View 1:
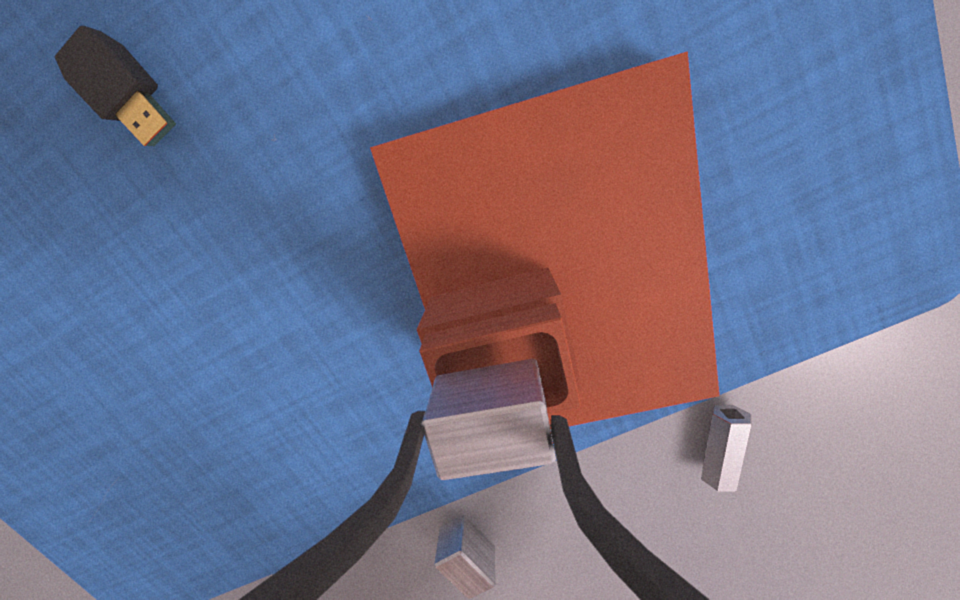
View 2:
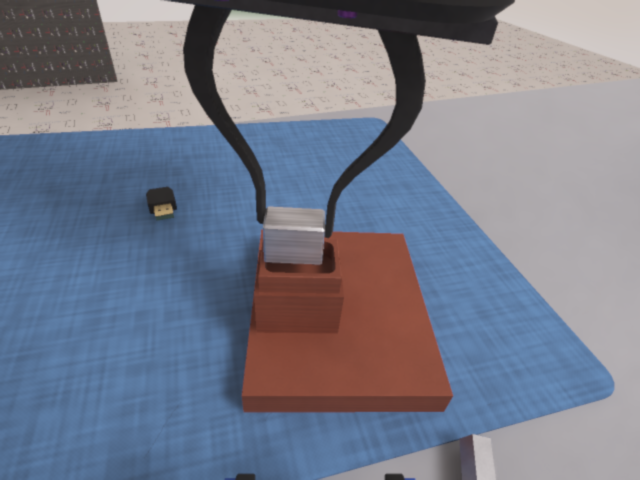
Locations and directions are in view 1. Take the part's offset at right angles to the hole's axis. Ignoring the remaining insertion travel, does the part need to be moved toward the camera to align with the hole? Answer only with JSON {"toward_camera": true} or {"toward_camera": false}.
{"toward_camera": true}
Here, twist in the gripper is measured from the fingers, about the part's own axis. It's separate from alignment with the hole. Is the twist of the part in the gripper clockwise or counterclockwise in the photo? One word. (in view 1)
counterclockwise
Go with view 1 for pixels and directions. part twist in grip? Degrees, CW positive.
-14°
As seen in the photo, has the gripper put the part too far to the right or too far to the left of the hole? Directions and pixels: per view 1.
It has put it too far to the left.
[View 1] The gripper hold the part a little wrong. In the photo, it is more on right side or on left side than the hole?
Left side
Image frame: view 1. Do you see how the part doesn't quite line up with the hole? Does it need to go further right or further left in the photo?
It needs to go further right.
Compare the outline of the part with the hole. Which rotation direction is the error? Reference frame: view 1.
Clockwise
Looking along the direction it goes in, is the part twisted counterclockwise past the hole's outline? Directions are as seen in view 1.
No.
